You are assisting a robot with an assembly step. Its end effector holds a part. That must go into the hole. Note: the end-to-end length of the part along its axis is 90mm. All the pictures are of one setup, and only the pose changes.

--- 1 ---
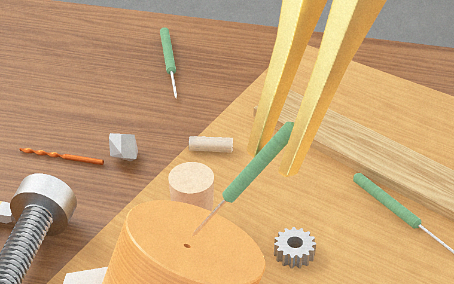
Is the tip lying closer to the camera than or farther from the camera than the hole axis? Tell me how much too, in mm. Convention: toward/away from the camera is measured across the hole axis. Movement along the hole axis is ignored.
Closer, 0.2 mm
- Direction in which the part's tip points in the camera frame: [-0.53, 0.62, 0.58]

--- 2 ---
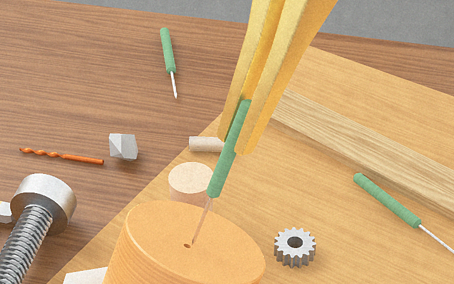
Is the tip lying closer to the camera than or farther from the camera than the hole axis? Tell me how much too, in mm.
Farther, 2.4 mm
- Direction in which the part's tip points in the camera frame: [-0.31, 0.81, 0.50]

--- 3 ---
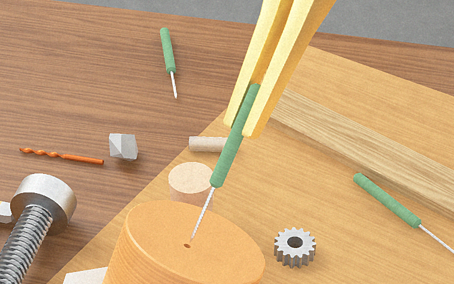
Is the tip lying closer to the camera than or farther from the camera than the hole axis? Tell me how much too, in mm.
Closer, 1.6 mm
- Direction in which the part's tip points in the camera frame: [-0.39, 0.90, 0.20]
